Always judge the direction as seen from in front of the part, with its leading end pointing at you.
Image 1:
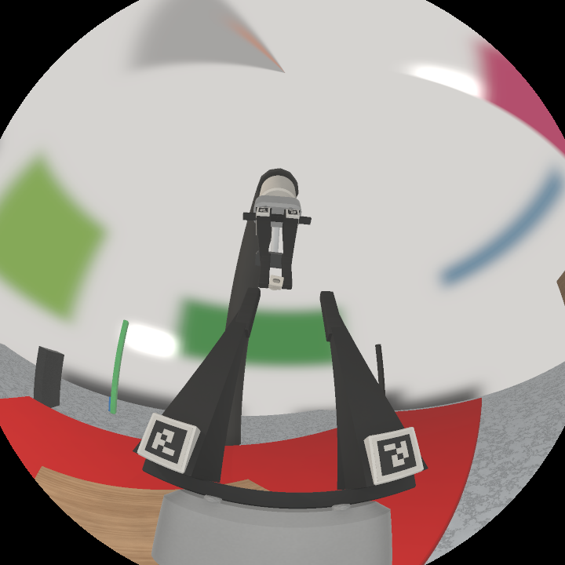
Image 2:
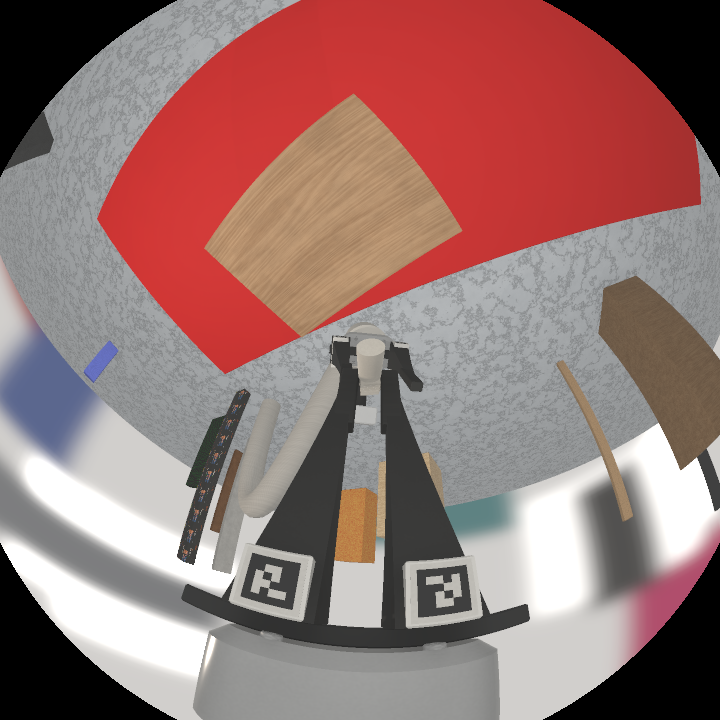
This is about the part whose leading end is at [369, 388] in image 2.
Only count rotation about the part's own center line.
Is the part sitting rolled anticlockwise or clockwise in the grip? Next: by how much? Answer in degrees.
clockwise, 7.7°
